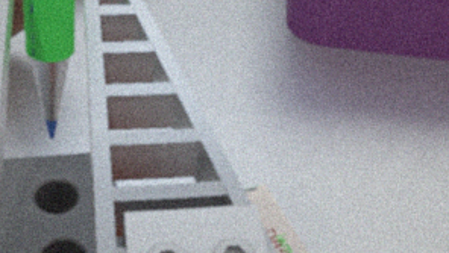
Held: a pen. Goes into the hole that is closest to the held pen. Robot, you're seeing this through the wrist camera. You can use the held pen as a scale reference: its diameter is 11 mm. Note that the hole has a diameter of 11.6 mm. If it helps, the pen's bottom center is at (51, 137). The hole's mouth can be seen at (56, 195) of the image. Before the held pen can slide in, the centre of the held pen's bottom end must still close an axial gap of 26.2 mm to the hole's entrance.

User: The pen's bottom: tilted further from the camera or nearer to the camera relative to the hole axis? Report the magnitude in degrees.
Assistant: 8 degrees nearer
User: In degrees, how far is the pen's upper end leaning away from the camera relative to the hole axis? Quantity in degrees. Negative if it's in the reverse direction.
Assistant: 8
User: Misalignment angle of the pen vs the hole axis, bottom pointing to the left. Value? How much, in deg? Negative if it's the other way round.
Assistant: 1
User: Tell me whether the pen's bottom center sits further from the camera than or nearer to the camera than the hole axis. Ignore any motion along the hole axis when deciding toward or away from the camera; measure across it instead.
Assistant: nearer
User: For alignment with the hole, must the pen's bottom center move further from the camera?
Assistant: yes
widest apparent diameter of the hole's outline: 43 px
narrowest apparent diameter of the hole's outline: 33 px
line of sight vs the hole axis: 39 degrees
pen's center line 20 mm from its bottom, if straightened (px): (49, 75)
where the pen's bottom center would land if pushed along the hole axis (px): (54, 204)
